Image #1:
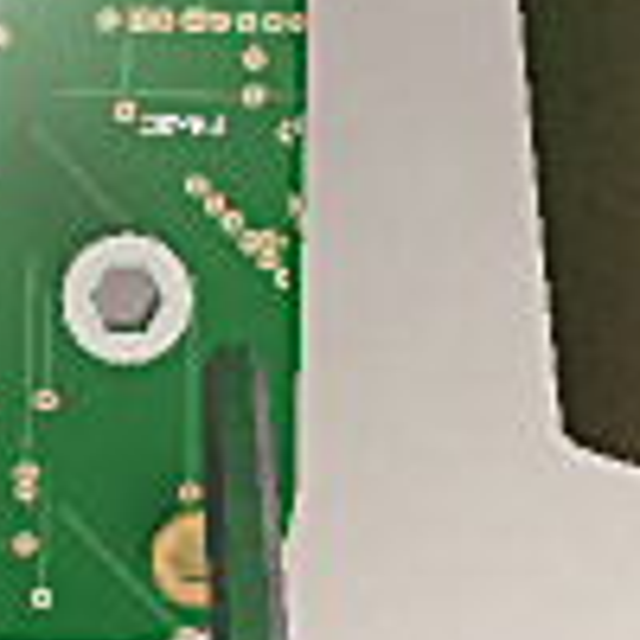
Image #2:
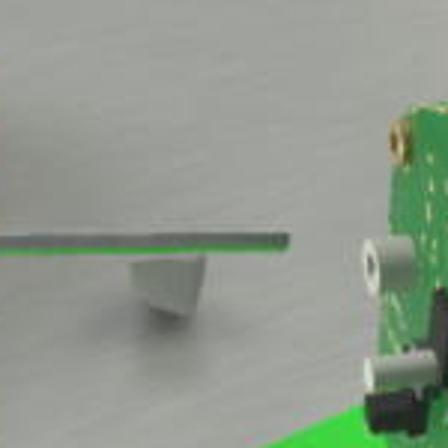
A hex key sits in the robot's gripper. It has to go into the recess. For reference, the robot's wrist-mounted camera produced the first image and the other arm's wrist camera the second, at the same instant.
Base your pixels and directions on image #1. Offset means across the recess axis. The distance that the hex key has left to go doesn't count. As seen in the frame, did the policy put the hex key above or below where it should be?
Below
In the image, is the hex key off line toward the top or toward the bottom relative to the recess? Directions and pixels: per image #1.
Toward the bottom
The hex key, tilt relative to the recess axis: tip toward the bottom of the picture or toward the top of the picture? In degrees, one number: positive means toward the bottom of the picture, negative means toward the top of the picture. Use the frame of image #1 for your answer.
-10
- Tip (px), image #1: (232, 369)
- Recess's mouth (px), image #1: (126, 299)
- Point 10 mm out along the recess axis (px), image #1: (141, 324)
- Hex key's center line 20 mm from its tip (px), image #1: (241, 517)
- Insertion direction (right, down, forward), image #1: [0.00, -0.05, 1.00]
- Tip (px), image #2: (287, 238)
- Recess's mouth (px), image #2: (370, 267)
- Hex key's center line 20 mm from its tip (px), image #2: (122, 240)
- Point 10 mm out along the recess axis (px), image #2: (288, 277)
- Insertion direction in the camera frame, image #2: [0.99, -0.11, 0.08]
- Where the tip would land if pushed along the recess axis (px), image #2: (361, 230)
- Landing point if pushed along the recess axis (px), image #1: (214, 343)
